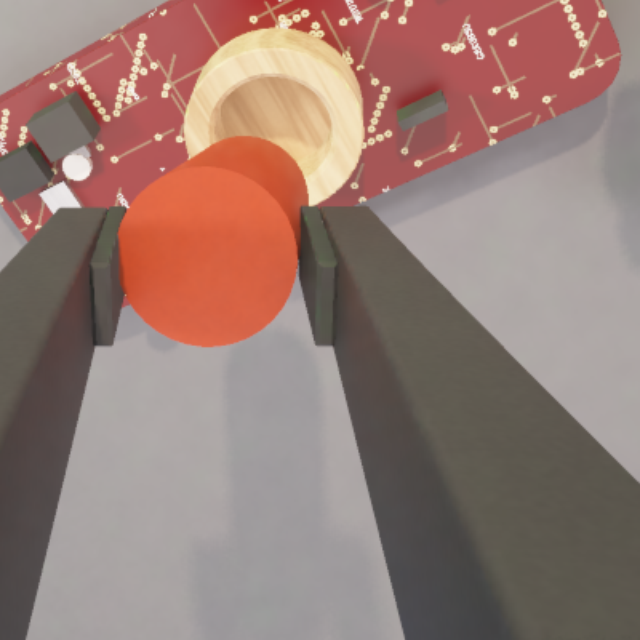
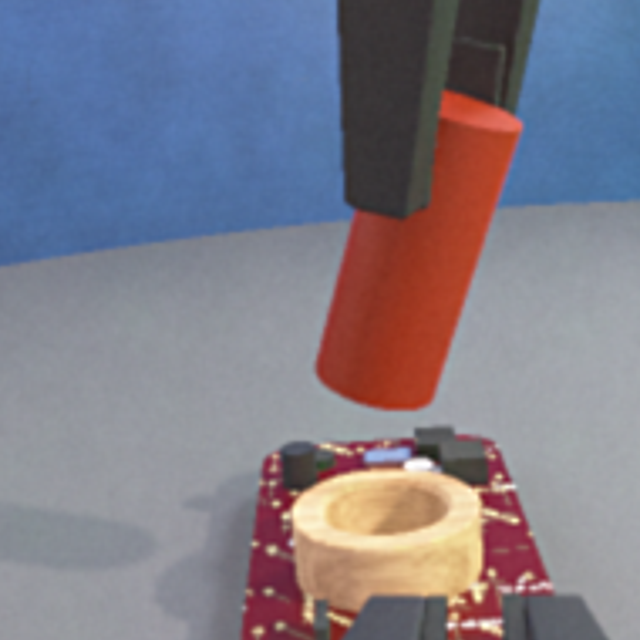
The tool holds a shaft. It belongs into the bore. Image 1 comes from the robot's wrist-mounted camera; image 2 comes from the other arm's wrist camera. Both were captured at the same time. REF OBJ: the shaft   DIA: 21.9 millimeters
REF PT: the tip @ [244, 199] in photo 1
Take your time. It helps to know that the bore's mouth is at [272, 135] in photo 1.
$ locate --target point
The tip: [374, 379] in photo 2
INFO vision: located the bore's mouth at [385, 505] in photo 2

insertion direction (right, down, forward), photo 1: [0.13, -0.47, 0.87]
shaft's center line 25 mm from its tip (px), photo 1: [228, 223]
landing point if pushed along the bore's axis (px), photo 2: [381, 496]
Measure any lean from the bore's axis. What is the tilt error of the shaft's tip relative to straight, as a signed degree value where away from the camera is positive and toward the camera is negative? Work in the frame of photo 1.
+19°
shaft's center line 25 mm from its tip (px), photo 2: [412, 250]
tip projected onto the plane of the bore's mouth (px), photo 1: [255, 146]
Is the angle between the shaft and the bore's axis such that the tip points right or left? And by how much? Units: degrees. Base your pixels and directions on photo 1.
3° right
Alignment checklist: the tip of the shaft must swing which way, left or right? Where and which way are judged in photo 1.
left
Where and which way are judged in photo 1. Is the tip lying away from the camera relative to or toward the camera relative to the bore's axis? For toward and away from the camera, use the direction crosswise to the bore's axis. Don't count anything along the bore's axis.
away
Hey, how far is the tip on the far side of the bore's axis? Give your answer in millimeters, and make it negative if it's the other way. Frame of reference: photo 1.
+3
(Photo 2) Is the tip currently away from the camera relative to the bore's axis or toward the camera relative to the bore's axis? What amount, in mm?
4 mm away
